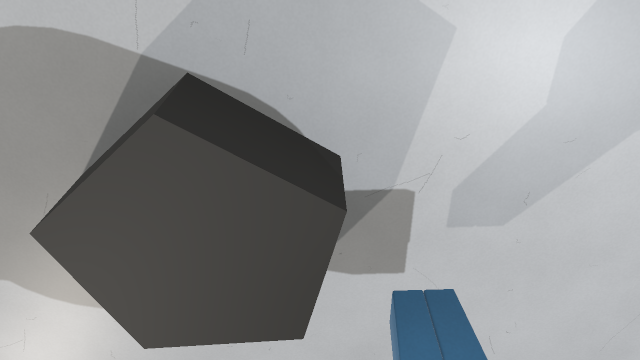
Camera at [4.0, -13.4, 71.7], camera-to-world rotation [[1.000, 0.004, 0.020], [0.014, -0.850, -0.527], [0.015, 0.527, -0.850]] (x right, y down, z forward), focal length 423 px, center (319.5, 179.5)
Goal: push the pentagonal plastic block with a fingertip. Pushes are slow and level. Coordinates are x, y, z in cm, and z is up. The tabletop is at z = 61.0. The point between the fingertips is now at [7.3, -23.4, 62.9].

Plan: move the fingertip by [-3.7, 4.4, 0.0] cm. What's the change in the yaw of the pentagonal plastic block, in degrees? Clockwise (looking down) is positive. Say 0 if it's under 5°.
-33

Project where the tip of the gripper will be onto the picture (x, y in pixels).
[296, 182]

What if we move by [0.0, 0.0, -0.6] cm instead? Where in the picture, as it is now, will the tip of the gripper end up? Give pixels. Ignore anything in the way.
[416, 291]

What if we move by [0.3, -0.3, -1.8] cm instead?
[417, 271]

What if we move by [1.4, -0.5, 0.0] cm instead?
[463, 317]
